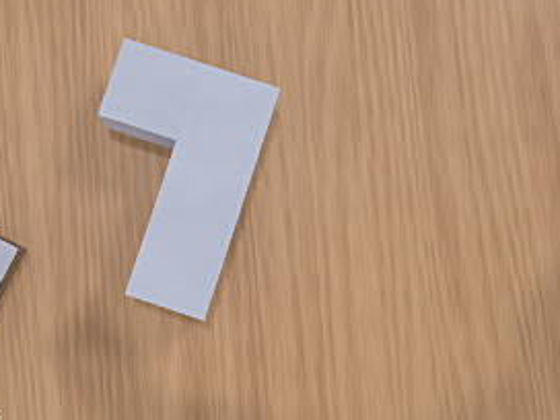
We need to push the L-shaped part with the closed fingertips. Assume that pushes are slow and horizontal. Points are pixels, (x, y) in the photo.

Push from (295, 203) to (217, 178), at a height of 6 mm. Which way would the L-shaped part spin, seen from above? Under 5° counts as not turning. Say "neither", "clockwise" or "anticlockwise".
neither
